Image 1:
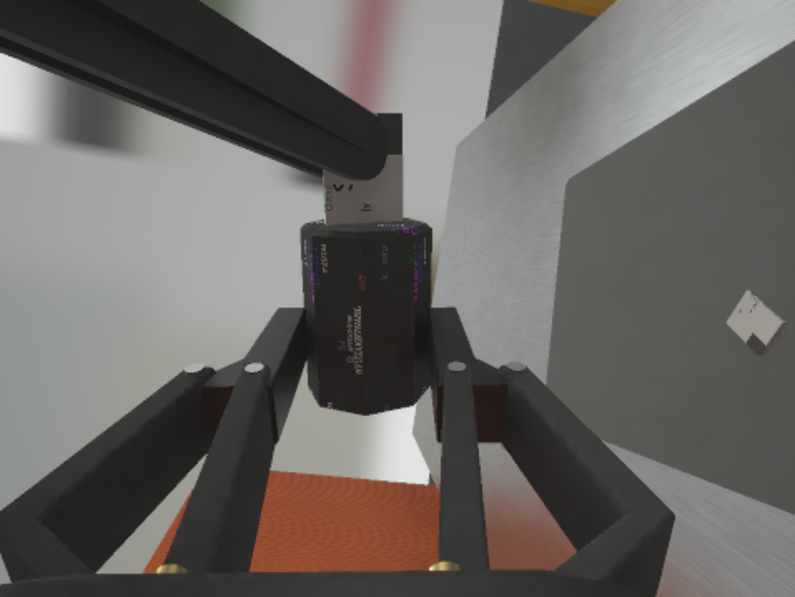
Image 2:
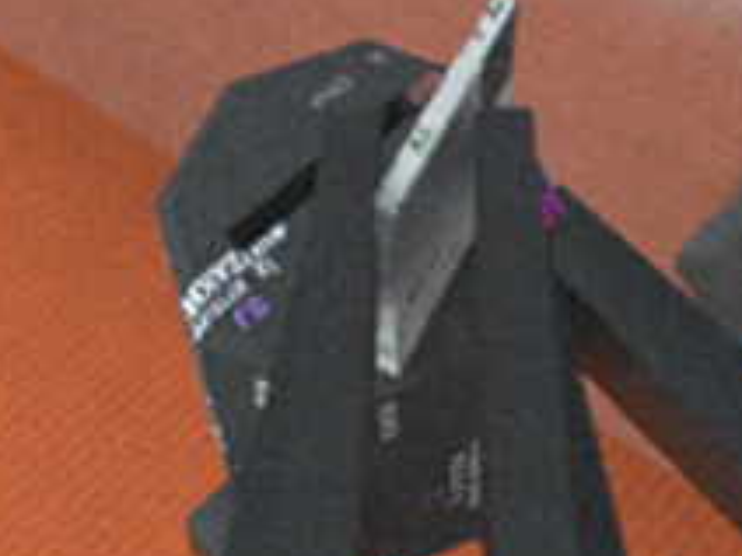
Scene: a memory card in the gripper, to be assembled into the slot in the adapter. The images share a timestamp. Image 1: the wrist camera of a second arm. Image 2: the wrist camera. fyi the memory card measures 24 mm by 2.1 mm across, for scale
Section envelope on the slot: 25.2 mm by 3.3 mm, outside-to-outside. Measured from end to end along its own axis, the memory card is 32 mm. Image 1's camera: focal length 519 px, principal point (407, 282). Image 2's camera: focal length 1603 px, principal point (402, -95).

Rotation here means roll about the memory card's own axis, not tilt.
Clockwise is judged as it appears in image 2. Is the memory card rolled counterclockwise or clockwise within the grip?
Clockwise
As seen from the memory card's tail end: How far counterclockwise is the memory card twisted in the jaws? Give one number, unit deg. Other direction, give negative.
-26
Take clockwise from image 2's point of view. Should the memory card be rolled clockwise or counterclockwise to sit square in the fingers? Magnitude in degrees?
26° counterclockwise
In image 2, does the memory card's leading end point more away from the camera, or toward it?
Away
